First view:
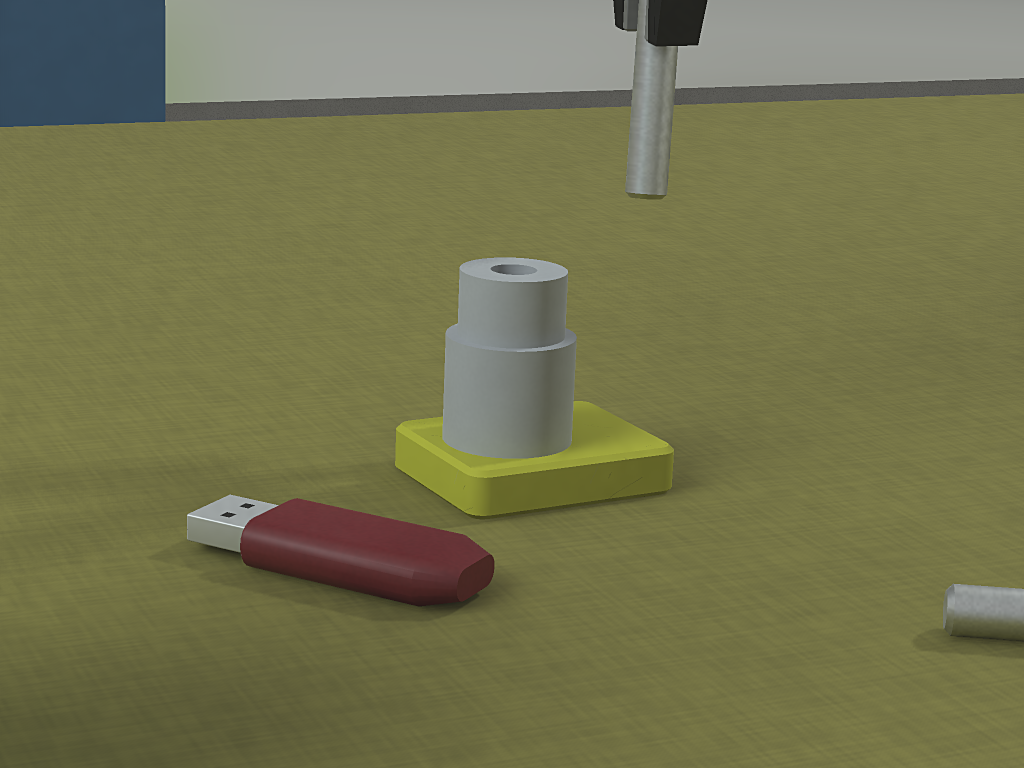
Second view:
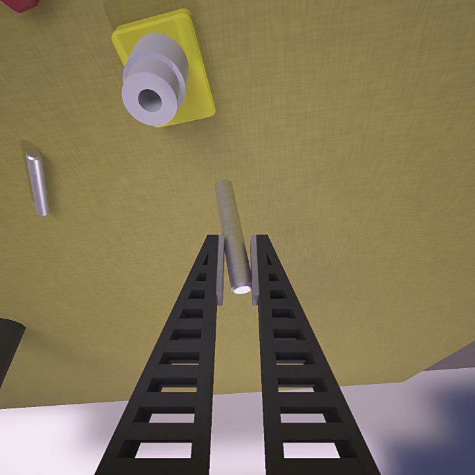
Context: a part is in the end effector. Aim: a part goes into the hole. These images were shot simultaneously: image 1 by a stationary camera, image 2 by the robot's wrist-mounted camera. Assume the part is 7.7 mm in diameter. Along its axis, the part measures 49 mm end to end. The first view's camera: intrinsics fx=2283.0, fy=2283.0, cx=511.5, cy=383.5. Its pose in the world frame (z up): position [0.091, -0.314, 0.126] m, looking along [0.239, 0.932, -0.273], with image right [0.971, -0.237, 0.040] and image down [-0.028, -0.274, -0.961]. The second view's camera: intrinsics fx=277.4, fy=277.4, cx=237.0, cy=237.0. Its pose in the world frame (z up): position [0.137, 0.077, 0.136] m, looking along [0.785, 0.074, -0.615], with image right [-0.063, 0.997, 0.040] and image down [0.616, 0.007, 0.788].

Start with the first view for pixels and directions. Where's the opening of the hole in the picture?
(513, 269)

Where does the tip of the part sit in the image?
(645, 198)

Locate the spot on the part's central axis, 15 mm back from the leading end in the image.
(651, 116)

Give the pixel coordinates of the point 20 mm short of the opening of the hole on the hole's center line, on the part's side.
(518, 153)

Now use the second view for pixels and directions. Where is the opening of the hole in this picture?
(150, 101)

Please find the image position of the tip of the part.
(223, 184)

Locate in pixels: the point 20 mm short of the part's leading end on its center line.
(229, 221)

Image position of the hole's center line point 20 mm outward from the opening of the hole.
(139, 133)

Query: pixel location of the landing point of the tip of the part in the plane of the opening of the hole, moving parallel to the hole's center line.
(222, 174)

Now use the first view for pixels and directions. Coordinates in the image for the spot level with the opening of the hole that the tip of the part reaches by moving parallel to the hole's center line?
(643, 234)

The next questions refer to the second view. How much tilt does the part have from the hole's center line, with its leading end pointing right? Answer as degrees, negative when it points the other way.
-8

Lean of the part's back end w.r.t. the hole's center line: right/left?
right

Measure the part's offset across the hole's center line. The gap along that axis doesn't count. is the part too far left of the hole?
no

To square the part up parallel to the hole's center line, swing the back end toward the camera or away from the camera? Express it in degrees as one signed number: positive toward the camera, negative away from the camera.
2

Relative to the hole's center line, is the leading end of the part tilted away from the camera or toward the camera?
toward

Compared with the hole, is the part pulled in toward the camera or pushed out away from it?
Pushed out
